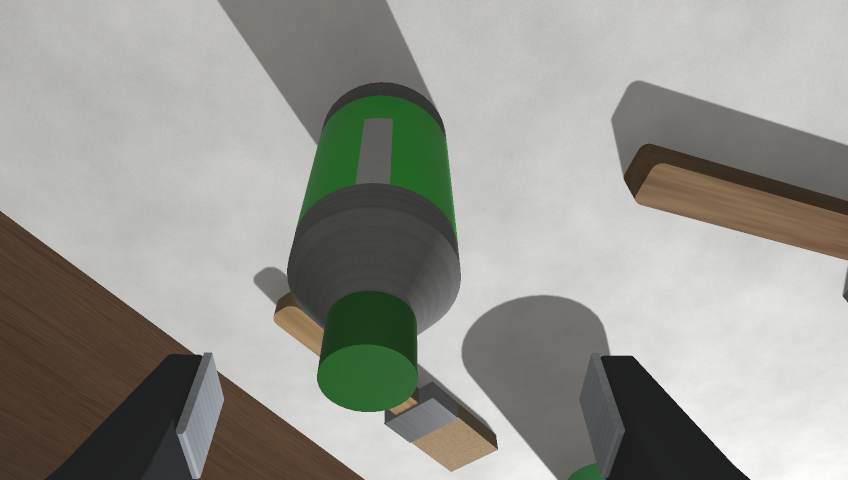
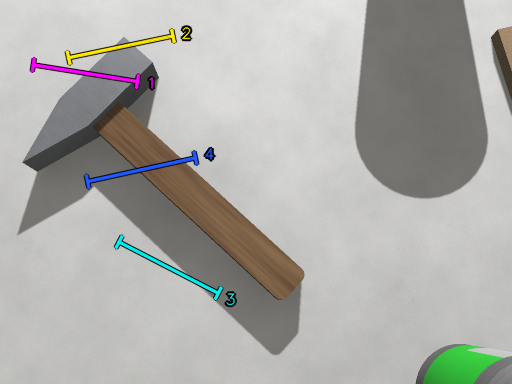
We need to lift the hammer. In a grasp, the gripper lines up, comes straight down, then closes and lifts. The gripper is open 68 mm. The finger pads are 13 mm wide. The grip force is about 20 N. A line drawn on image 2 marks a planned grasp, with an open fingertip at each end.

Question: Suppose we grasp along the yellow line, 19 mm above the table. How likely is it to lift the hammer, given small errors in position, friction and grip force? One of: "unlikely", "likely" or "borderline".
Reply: unlikely
